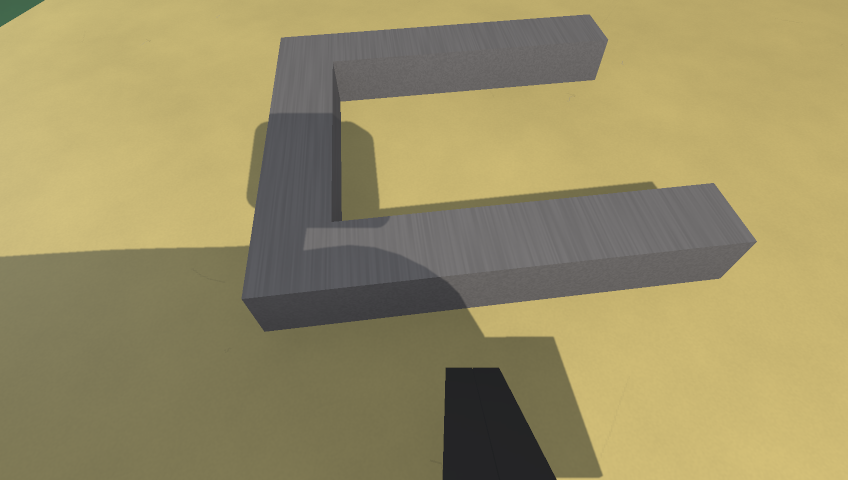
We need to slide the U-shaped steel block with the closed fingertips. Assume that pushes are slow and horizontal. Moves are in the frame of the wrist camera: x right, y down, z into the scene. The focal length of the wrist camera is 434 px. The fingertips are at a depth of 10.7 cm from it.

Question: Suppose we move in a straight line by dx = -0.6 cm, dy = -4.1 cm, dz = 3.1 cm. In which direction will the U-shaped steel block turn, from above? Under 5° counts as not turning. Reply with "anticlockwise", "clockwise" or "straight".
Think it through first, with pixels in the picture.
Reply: The push goes from (471, 388) to (440, 225).
In the picture, it goes mostly up.
The center of mass is at (426, 140). Projected to the push's height, it's at (426, 146).
The push's line passes through the center of mass.
Pushing up, through the center of mass, slides it with almost no turn.
Answer: straight
